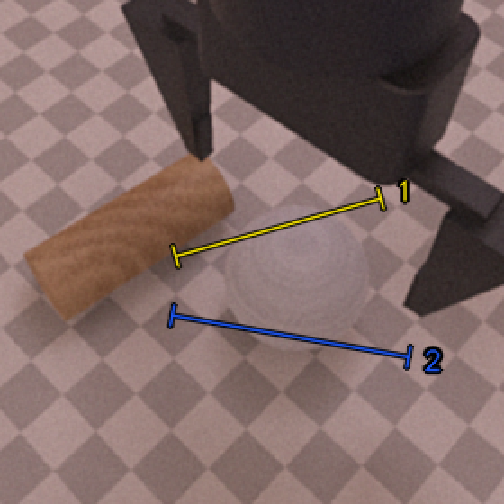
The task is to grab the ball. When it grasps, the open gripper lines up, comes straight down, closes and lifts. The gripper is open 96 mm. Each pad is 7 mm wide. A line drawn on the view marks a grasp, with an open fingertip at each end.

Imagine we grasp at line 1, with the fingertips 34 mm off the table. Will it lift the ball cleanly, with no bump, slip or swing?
No
